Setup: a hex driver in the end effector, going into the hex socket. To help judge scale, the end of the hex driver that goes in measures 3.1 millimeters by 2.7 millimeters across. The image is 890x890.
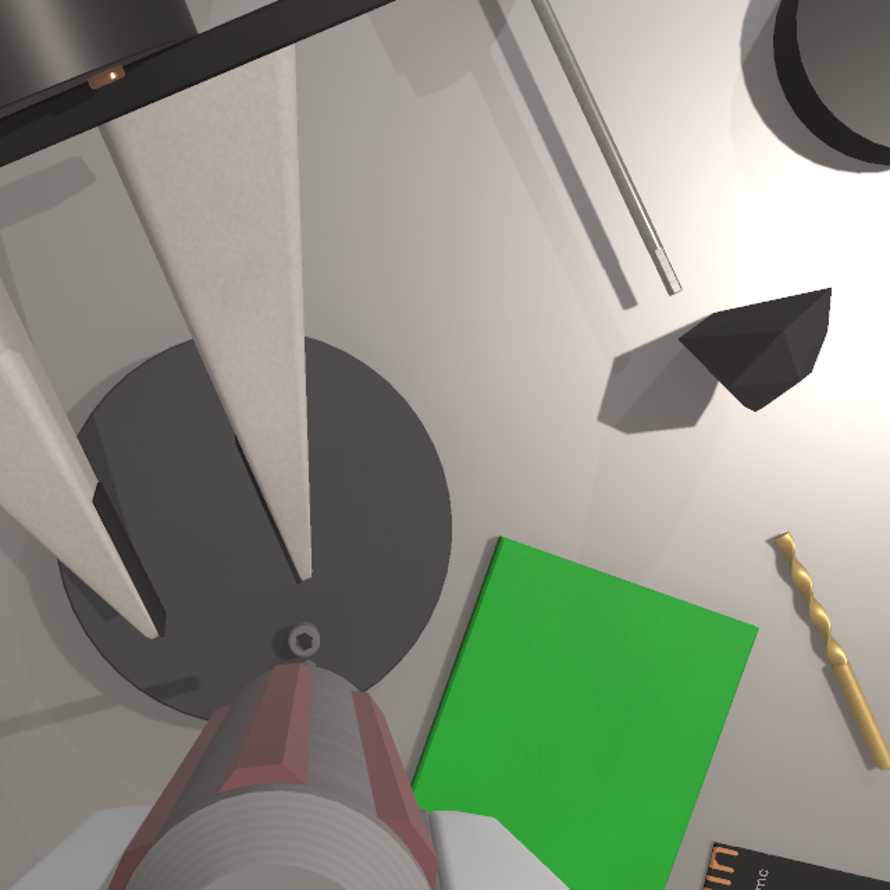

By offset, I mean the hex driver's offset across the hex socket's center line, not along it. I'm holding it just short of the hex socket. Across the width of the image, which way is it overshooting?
To the right.
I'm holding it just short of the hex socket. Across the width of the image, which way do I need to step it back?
To the left.
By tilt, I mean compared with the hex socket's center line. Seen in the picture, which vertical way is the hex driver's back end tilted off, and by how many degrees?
Up, 6°
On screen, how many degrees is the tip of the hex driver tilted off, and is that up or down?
6°, down
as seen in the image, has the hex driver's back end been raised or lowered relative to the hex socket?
it's been raised.
